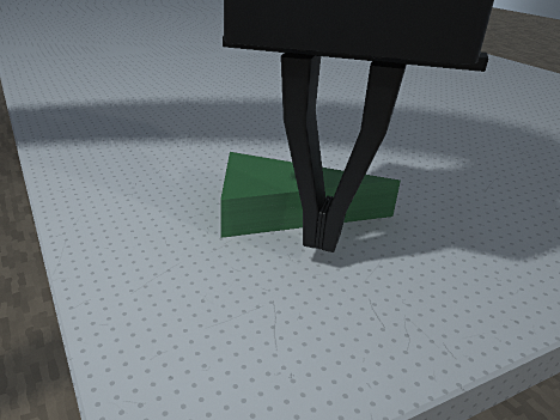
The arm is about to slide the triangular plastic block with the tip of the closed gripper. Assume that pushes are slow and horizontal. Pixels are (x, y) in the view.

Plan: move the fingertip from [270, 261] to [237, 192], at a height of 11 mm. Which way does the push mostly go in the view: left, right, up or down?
up

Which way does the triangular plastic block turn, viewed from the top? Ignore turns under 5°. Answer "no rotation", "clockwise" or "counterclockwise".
clockwise
